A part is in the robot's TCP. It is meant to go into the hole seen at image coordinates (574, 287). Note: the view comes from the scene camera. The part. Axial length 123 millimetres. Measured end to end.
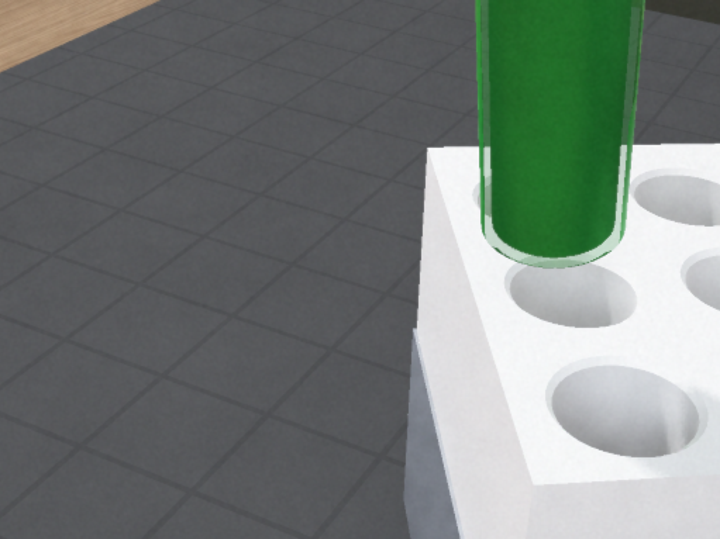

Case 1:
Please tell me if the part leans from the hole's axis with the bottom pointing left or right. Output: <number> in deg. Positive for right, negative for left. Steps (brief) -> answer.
Bottom at (552, 226)
30 mm back along its center line: (556, 88)
If it were straight, that would be at (572, 78)
The difference has a component of 13.9 px left
At about 5.73 px/mm, that's 13.9 / 5.73 = 2.4 mm
Its back end leans asin(2.4 / 30) = 5° that way, so its bottom points right
Final answer: +5
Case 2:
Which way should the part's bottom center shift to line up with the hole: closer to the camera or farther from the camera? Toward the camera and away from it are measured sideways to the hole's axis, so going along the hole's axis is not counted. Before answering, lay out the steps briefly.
Bottom at (552, 226), hole at (574, 287)
Gap along the axis ≈ 32.5 mm
Pushed straight in, it lands at (534, 362)
Its miss has a component of 79.5 px closer to the camera
Scale that way ≈ 2.54 px/mm
Offset = 79.5 / 2.54 = 31.3 mm
Final answer: Farther
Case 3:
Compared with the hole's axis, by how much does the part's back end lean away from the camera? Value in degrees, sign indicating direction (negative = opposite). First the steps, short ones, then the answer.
If it were straight, the part would be seen about 61° from end-on
It's seen about 53° from end-on
Its back end leans 61 - 53 = 8° closer to the camera, so its bottom points farther from the camera
Final answer: -8
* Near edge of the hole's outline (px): (569, 323)
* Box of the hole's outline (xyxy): [510, 254, 638, 324]
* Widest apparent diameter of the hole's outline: 129 px
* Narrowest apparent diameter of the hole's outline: 68 px
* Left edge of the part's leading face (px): (488, 222)
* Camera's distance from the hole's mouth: 26.2 cm
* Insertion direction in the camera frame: [-0.06, 0.81, 0.58]
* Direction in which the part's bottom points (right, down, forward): [0.05, 0.73, 0.68]
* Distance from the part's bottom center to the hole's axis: 31.9 mm
